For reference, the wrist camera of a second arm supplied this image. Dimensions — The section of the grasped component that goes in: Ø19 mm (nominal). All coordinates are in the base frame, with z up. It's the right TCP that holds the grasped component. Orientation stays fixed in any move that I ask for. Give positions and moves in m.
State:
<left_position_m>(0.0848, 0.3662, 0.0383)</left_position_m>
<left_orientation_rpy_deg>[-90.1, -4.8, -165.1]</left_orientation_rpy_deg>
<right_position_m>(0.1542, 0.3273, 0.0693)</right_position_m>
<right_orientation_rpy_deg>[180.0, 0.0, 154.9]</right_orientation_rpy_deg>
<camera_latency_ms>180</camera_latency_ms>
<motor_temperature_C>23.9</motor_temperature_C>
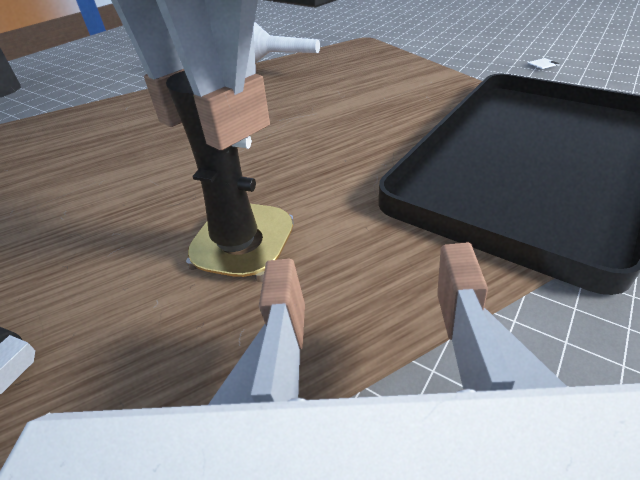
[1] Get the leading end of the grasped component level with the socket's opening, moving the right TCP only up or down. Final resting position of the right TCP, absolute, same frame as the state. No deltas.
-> (0.1542, 0.3273, 0.0687)
